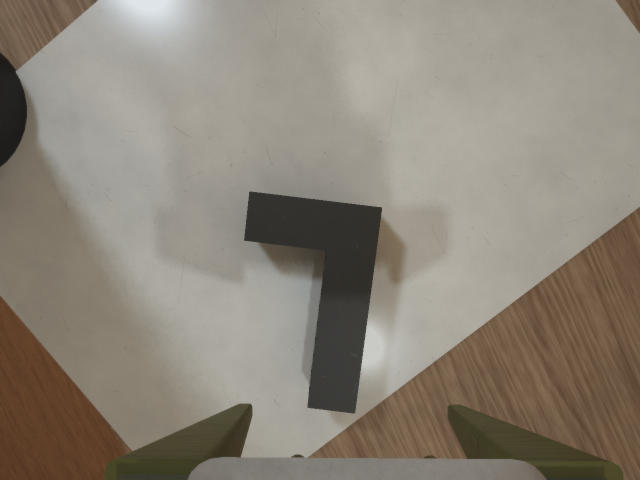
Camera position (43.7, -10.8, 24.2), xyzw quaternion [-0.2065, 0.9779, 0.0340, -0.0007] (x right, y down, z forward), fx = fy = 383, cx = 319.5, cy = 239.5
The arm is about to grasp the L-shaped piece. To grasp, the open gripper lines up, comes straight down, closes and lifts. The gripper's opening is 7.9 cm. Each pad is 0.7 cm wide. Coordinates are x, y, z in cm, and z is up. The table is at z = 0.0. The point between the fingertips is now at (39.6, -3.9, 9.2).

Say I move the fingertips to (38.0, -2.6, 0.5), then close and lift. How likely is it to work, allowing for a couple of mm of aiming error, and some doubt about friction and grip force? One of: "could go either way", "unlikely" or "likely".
likely

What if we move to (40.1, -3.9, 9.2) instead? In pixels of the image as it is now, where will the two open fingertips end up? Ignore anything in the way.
(239, 405) and (434, 406)

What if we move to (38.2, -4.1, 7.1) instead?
(290, 394) and (462, 395)

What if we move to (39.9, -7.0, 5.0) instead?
(285, 312) and (441, 312)

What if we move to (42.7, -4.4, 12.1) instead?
(152, 403) and (394, 405)

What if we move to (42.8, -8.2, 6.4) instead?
(235, 272) and (403, 272)

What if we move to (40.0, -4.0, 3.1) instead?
(265, 350) and (406, 351)

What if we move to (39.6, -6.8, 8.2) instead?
(283, 338) and (469, 339)

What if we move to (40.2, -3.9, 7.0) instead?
(249, 381) and (420, 382)
